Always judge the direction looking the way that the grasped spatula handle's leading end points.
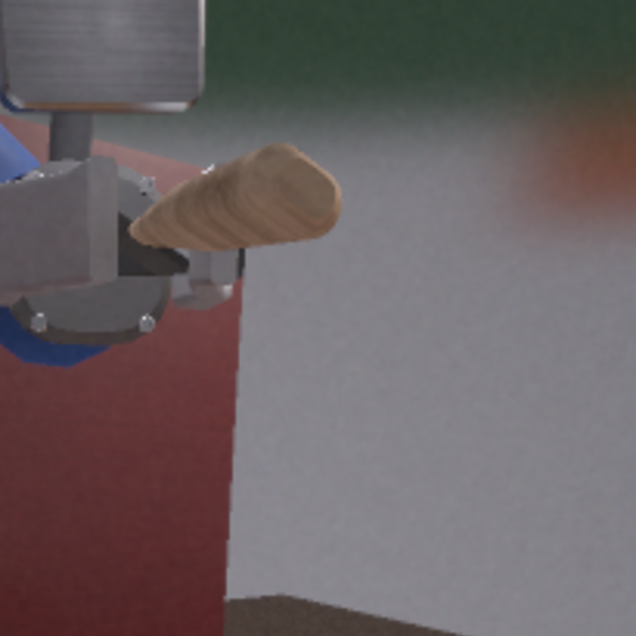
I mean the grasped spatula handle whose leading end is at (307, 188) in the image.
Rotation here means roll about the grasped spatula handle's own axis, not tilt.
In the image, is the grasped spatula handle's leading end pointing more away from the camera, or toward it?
Toward

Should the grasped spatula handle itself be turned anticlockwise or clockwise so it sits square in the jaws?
Clockwise

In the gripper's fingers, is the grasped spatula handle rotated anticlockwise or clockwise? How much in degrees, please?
Anticlockwise, 29°
